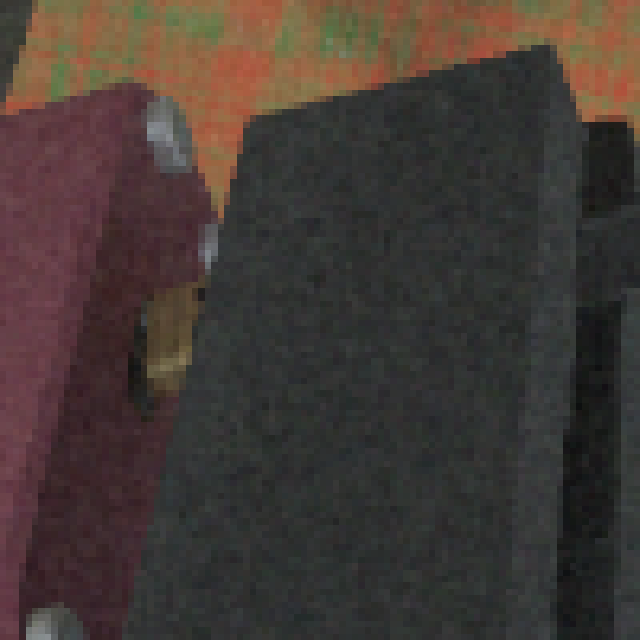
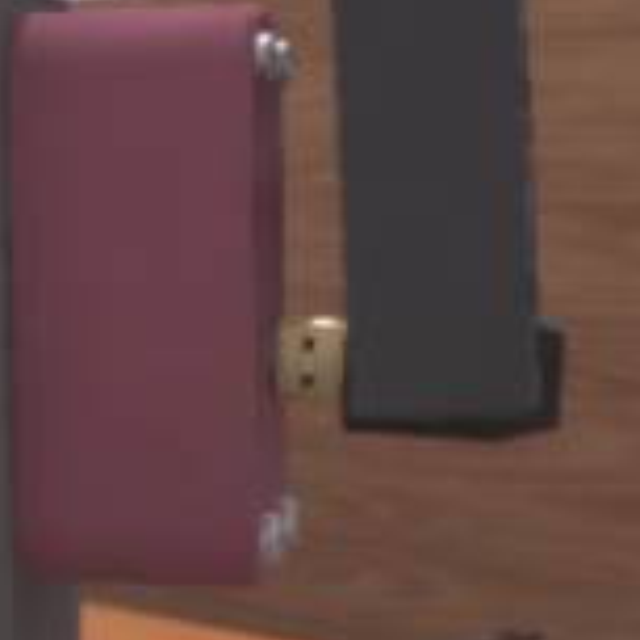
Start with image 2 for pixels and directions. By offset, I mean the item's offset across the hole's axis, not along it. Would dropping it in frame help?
No
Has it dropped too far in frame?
Yes
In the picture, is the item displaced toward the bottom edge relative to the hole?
Yes
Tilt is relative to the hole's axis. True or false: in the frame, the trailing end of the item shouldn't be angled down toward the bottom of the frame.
True
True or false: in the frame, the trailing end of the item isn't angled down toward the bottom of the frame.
False
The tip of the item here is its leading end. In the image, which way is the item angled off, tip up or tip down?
Tip up
